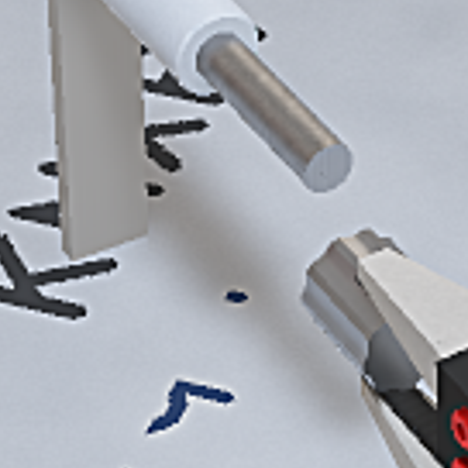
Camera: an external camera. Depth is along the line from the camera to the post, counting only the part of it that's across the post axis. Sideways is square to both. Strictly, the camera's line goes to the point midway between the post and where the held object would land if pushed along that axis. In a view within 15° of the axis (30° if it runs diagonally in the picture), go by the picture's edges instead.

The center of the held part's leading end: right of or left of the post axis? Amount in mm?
8.8 mm left
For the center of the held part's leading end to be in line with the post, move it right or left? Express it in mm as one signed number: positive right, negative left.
8.8
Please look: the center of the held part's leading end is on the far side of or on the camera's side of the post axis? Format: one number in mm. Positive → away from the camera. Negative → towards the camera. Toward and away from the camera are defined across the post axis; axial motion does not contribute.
-10.9
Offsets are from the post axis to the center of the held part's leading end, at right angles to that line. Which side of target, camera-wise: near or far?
Near.
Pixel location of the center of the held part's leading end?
(347, 275)
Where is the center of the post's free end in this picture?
(328, 169)
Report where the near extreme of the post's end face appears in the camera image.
(315, 154)
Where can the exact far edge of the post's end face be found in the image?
(341, 183)
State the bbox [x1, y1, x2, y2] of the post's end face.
[304, 144, 352, 193]
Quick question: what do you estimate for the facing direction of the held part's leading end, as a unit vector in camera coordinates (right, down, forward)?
[-0.52, -0.44, 0.73]
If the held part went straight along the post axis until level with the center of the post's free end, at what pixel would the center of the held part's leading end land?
(252, 173)
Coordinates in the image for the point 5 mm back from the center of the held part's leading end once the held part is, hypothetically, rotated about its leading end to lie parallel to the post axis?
(365, 295)
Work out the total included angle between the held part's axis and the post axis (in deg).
0
